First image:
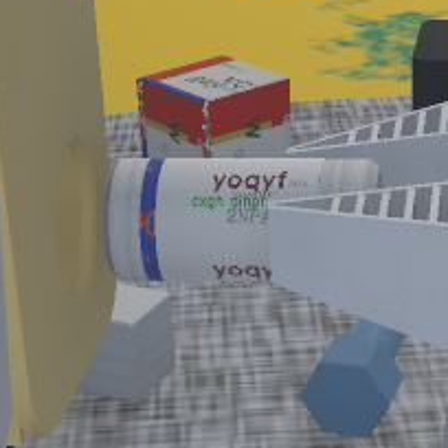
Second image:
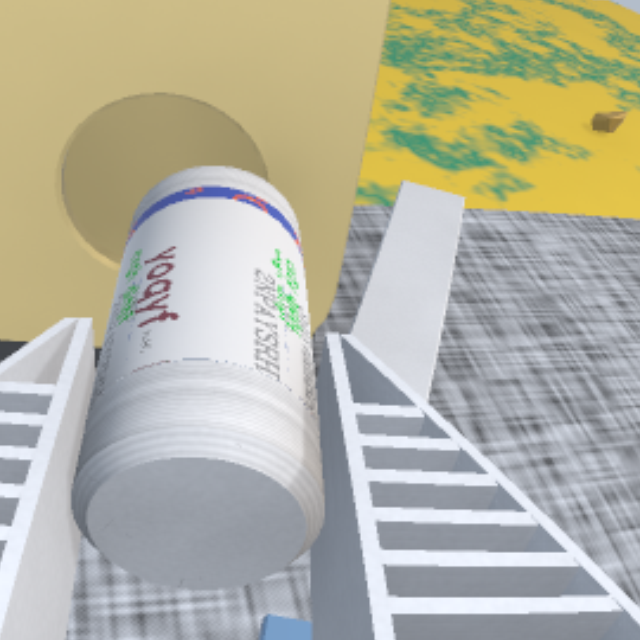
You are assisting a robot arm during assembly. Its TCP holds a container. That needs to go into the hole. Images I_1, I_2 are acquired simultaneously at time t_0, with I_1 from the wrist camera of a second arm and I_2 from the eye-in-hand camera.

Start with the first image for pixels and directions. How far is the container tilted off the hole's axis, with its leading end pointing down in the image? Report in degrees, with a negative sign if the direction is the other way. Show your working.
Leading end at (114, 219)
30 mm back along its center line: (248, 221)
If it were straight, that would be at (248, 220)
The difference has a component of 0.5 px down in the image
At about 4.61 px/mm, that's 0.5 / 4.61 = 0.1 mm
Its rear end leans asin(0.1 / 30) = 0° that way
So: 0
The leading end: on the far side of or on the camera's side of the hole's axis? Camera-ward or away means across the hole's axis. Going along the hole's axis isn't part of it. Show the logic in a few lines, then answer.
The first image: leading end at (114, 219), hole at (77, 219)
The second image: leading end at (215, 235), hole at (161, 193)
Let g be the gap along the axis, d the offset away from the first image's camera, and s the offset downward in the first image
s ≈ 0.0 mm
In the first image it looks 8.2 mm out along the axis: 0.97 g + 0.26 d = 8.2
In the second image it looks 9.7 mm across the axis (right is positive): 0.96 d - 0.27 s = 9.7
Solving: g = 5.7 mm, d = 10.1 mm
So: far side
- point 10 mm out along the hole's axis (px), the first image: (122, 219)
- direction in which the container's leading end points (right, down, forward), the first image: [-0.98, -0.03, 0.18]
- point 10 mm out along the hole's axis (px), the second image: (155, 223)
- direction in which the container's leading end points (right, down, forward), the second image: [0.05, -0.68, 0.73]
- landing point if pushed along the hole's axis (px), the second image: (216, 217)
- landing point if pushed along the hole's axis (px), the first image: (89, 219)
